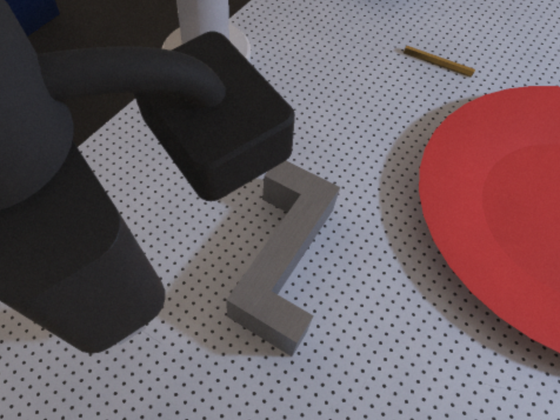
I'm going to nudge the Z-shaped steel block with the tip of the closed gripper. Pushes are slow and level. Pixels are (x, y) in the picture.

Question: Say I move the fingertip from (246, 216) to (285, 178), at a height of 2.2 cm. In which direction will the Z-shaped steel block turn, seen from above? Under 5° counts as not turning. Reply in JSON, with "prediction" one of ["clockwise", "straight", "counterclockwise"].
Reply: {"prediction": "clockwise"}
